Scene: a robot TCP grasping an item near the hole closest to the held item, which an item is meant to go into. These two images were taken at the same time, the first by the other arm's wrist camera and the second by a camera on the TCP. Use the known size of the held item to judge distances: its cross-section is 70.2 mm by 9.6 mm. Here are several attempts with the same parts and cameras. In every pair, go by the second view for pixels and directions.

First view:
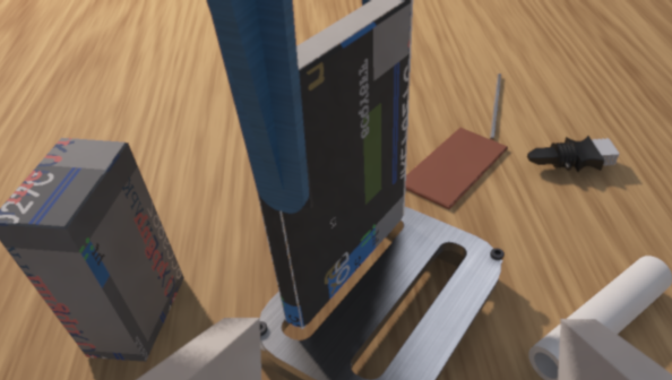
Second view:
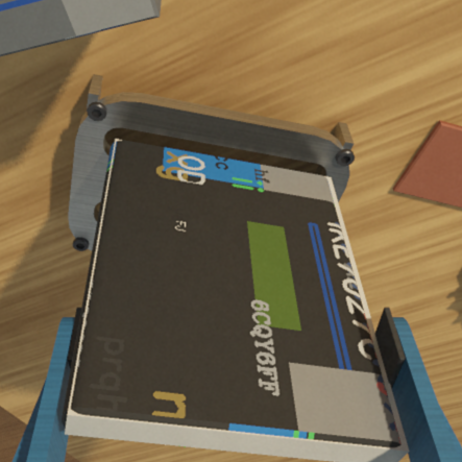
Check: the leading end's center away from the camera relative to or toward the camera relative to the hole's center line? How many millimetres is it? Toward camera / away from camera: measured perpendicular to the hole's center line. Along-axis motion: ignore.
0 mm
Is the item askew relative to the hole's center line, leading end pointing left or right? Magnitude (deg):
0.0 degrees
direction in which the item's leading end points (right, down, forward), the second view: [0.00, -0.68, 0.74]

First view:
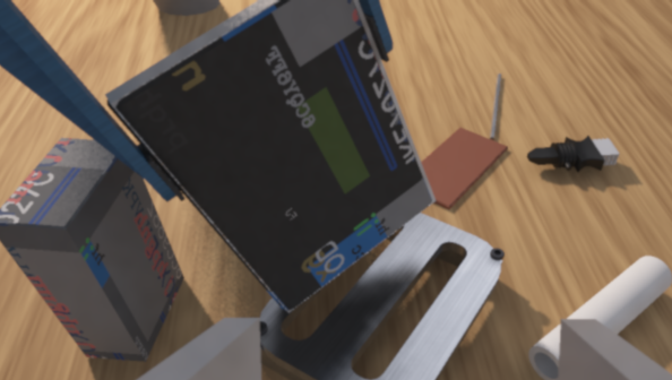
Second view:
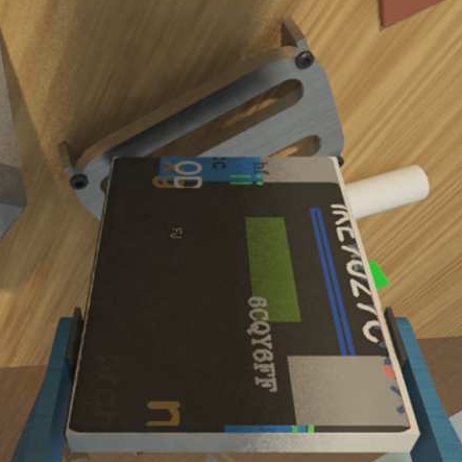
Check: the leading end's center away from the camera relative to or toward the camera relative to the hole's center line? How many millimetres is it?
away, 3 mm
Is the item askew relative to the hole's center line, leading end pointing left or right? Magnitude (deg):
right, 12.8 degrees
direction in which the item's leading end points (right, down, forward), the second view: [0.00, -0.68, 0.73]

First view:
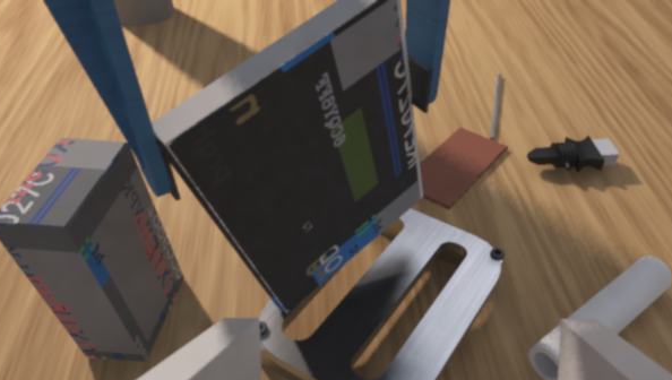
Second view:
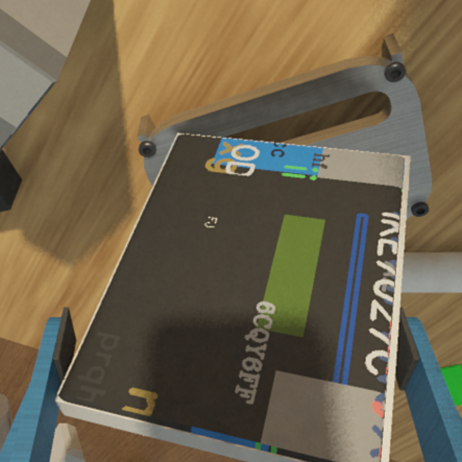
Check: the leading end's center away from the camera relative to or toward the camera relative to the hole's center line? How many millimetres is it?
toward, 1 mm
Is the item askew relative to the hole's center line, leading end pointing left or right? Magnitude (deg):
right, 14.9 degrees
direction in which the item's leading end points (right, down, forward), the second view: [0.28, -0.74, 0.61]
